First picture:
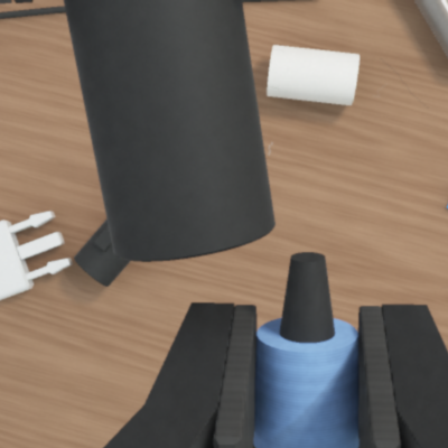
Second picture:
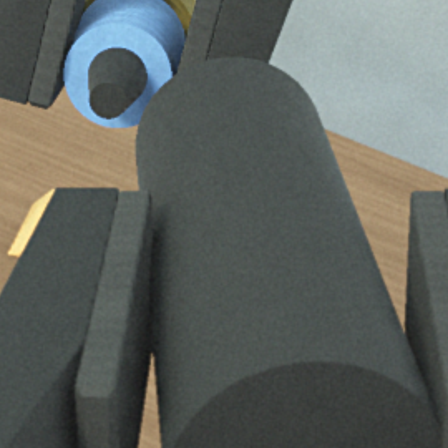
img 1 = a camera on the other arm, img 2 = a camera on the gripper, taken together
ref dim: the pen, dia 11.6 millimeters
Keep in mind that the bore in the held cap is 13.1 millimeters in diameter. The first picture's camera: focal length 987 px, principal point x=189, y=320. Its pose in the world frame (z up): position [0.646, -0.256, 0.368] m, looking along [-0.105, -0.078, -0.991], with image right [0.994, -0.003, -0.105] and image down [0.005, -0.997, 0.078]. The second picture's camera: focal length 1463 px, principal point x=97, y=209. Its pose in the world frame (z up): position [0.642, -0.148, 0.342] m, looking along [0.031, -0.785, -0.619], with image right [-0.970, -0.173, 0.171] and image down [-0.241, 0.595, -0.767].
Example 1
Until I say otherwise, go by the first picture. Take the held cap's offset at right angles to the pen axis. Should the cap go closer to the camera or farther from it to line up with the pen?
Closer
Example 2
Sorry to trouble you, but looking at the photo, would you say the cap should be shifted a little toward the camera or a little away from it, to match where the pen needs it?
toward
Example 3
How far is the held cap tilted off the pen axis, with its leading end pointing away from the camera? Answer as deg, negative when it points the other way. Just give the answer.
-3
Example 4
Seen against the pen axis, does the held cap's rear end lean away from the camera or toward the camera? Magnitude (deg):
away, 3 degrees
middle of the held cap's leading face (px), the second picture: x=228, y=144
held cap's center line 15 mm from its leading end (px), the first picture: x=168, y=91
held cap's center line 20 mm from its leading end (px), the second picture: x=252, y=245
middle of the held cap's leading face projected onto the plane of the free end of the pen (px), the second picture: x=229, y=138
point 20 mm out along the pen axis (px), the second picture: x=79, y=174
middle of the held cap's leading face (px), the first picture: x=194, y=239
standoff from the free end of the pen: 1.7 mm
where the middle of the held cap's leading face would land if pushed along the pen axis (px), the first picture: x=195, y=255
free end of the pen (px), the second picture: x=107, y=100
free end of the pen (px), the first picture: x=307, y=256
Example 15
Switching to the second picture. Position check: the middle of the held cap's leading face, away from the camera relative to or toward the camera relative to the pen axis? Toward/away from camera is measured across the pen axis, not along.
away
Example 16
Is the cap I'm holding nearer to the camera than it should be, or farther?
It's farther than it should be.
